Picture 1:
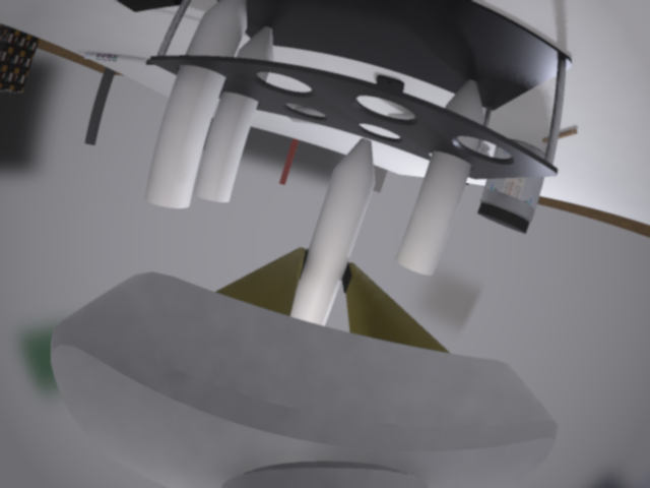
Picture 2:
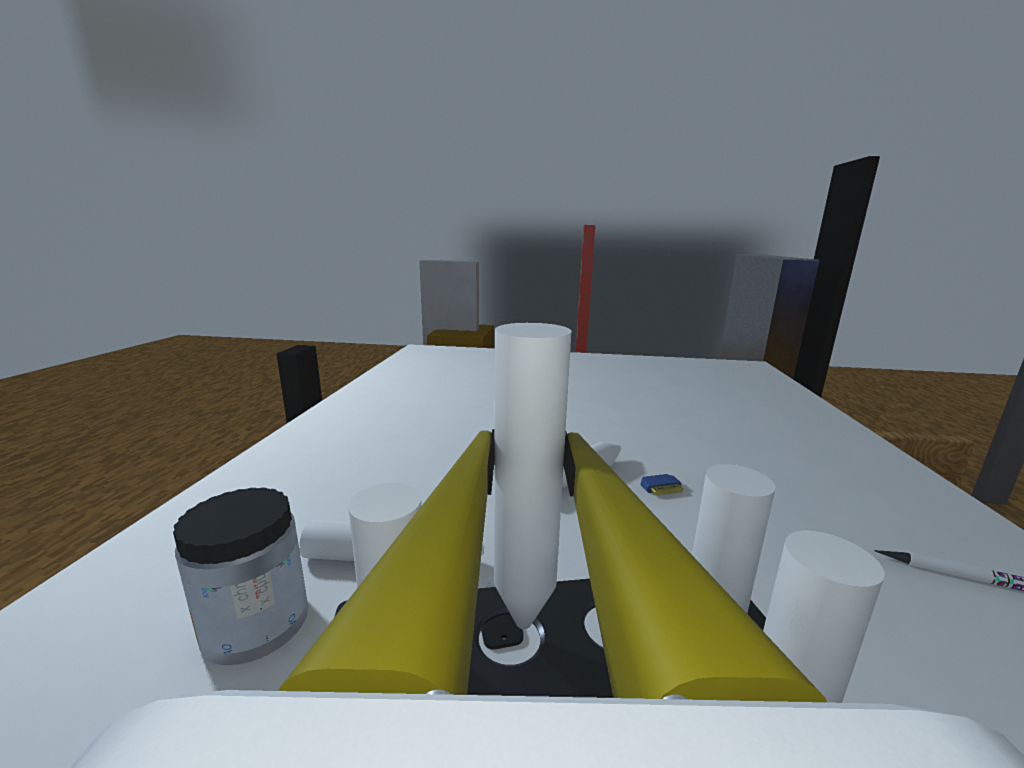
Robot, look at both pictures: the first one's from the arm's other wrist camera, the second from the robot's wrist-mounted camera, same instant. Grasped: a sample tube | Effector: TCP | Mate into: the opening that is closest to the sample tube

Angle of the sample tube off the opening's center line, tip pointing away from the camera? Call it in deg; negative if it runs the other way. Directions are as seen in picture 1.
0
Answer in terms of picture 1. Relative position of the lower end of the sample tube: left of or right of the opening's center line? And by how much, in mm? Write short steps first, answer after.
Tip at (366, 139), opening at (378, 133)
Gap along the axis ≈ 7.1 mm
Pushed straight in, it lands at (369, 130)
Its miss has a component of 9.9 px left
Scale that way ≈ 1.51 px/mm
Offset = 9.9 / 1.51 = 6.6 mm
So: 6.6 mm left
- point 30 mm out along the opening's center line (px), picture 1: (365, 175)
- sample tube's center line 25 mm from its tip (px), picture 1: (354, 175)
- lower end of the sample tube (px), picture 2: (523, 623)
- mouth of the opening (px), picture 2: (509, 634)
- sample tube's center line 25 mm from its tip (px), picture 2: (525, 579)
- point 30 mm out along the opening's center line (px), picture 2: (510, 583)
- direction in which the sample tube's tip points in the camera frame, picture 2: [-0.02, 0.95, 0.31]
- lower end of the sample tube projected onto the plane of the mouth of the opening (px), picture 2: (523, 634)
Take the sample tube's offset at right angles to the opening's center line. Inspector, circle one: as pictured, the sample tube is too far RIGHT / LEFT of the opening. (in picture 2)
Right
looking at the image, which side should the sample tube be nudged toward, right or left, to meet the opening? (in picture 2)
left
